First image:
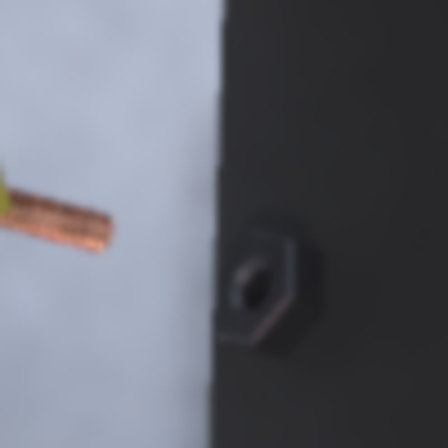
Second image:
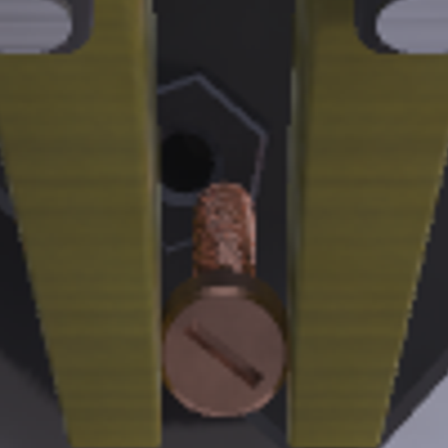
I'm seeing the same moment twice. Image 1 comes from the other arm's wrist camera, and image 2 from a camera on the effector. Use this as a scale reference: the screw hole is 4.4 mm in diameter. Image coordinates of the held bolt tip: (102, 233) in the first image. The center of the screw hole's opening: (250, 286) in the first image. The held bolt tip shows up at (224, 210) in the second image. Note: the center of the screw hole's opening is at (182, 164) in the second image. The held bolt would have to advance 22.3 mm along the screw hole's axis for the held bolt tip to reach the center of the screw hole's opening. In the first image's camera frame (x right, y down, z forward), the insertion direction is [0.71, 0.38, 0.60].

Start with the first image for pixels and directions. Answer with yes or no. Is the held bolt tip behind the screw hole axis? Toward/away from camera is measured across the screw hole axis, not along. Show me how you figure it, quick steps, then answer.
Tip at (102, 233), screw hole at (250, 286)
Gap along the axis ≈ 22.3 mm
Pushed straight in, it lands at (274, 310)
Its miss has a component of 31.5 px toward the viewer
Scale that way ≈ 6.07 px/mm
Offset = 31.5 / 6.07 = 5.2 mm
Answer: No
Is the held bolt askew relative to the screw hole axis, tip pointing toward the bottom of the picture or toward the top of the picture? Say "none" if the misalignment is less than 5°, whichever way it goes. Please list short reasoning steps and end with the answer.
Tip at (102, 233)
10 mm back along its center line: (18, 211)
If it were straight, that would be at (20, 196)
The difference has a component of 14.5 px toward the bottom of the picture
At about 10.93 px/mm, that's 14.5 / 10.93 = 1.3 mm
Its tail end leans asin(1.3 / 10) = 7° that way, so its tip points toward the top of the picture
Answer: Up
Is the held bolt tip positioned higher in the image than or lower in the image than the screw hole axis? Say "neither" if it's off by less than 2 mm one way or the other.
neither
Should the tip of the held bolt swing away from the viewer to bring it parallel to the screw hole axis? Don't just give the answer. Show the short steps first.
If it were straight, the held bolt would be seen about 56° from end-on
It's seen about 52° from end-on
Its tail end leans 56 - 52 = 4° toward the viewer, so its tip points away from the viewer
Answer: No
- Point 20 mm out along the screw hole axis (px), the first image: (99, 217)
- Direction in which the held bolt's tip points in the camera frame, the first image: [0.71, 0.24, 0.66]
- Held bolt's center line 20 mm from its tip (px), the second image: (224, 299)
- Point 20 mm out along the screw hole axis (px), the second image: (147, 205)
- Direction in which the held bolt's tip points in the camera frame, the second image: [0.00, -0.46, 0.89]
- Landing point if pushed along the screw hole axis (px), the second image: (255, 164)
